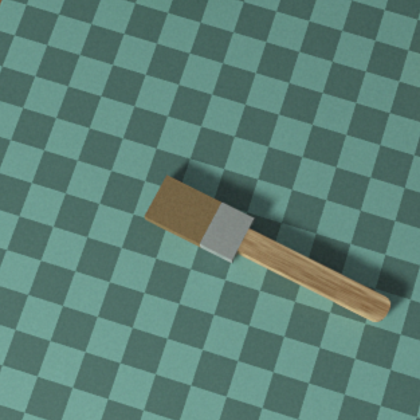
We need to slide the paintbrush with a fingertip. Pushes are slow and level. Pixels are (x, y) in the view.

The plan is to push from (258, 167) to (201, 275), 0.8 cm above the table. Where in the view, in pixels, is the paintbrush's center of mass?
(253, 245)

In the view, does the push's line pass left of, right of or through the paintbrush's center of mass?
Left of it

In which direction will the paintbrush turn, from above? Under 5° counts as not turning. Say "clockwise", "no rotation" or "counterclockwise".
counterclockwise
